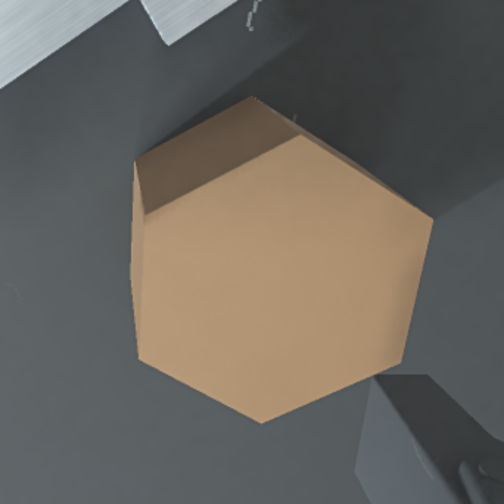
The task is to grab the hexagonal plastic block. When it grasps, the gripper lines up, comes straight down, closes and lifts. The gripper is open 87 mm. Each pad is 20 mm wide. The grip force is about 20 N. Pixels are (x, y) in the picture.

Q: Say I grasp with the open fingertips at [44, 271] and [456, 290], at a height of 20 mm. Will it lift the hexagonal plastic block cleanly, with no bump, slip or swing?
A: Yes
